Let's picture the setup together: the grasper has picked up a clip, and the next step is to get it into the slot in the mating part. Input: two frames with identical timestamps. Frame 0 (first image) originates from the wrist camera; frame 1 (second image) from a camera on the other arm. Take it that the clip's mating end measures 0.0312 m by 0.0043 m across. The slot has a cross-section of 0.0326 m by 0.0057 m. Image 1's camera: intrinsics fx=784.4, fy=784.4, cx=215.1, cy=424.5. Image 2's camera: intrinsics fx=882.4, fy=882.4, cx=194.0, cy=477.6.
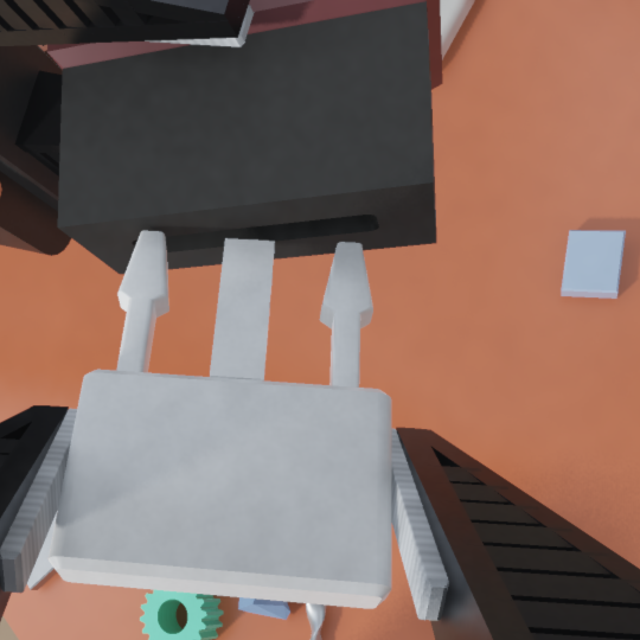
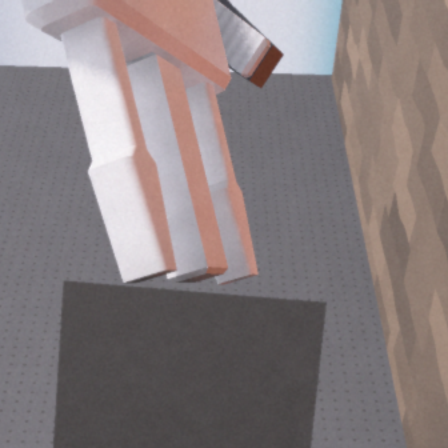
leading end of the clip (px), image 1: [250, 247]
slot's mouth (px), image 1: [251, 235]
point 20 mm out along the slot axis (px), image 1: [252, 385]
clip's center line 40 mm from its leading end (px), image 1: [221, 547]
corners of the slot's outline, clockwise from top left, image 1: [128, 240], [375, 213], [379, 230], [144, 254]
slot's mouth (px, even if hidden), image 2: [219, 305]
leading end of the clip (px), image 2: [199, 278]
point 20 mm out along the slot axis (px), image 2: [238, 93]
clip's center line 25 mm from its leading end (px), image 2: [136, 21]
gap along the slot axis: 2 mm
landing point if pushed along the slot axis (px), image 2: [197, 303]
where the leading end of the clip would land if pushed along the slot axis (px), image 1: [250, 229]
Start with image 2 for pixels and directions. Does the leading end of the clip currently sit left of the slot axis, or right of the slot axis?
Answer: left
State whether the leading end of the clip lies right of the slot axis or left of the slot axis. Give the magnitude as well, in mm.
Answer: left, 2 mm
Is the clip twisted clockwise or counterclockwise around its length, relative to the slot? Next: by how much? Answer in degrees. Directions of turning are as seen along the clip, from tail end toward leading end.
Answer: clockwise, 14°
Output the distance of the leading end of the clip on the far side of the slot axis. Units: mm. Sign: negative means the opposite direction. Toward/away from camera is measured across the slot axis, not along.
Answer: 1
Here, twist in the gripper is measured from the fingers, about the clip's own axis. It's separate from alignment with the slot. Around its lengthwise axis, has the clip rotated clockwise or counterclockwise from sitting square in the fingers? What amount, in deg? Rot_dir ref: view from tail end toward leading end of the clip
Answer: counterclockwise, 2°
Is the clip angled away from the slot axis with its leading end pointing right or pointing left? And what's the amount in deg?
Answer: right, 19°
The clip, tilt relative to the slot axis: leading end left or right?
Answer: right
